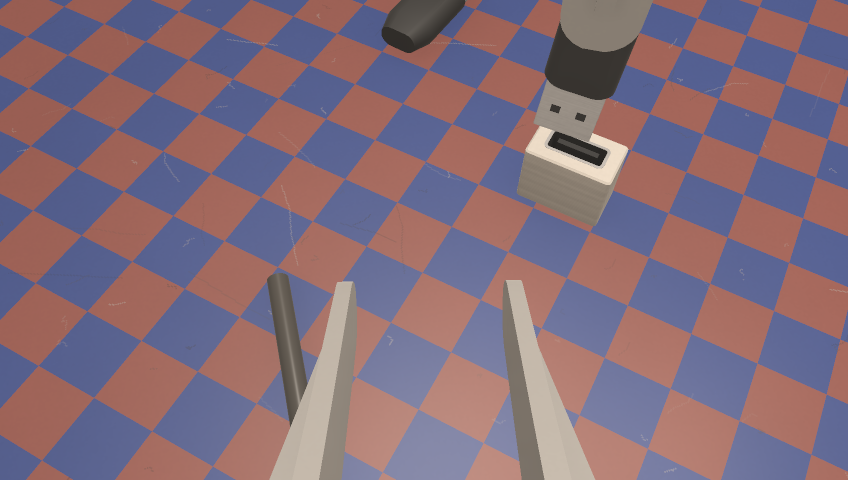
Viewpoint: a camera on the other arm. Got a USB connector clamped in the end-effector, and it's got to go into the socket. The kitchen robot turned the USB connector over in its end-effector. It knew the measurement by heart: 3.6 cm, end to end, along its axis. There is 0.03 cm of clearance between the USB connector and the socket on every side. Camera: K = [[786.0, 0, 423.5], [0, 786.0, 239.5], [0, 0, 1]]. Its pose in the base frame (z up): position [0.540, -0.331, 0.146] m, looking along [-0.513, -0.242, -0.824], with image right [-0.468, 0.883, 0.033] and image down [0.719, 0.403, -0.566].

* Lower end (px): (562, 126)
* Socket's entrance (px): (577, 148)
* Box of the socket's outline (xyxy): [546, 130, 608, 167]
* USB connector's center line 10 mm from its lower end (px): (576, 89)
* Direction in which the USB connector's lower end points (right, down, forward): [-0.13, 0.62, 0.78]
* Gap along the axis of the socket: 10.9 mm
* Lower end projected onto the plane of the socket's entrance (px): (554, 161)
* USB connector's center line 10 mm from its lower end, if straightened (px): (572, 91)
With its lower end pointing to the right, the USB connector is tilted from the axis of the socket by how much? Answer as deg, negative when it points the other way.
-4
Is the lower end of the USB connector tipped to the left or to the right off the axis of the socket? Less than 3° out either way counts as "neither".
Left
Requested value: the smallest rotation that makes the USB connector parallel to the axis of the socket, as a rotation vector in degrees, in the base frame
[3, 6, 0]
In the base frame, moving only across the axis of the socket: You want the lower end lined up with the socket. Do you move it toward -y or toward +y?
+y
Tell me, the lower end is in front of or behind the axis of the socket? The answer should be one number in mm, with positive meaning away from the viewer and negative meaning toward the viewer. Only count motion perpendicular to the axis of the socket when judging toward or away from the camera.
-5.3
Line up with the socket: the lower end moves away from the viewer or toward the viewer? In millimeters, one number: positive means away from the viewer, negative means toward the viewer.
5.3
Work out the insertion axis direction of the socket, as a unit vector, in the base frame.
[0.00, 0.00, -1.00]
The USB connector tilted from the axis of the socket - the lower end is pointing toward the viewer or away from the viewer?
Toward
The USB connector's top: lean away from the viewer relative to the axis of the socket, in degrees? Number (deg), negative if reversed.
5
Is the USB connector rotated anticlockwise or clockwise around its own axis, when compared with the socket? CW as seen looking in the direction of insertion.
Anticlockwise
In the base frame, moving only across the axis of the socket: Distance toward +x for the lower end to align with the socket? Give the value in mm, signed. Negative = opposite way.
-6.0
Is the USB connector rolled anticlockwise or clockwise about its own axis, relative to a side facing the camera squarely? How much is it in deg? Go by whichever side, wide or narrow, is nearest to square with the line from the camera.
0°
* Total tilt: 7°
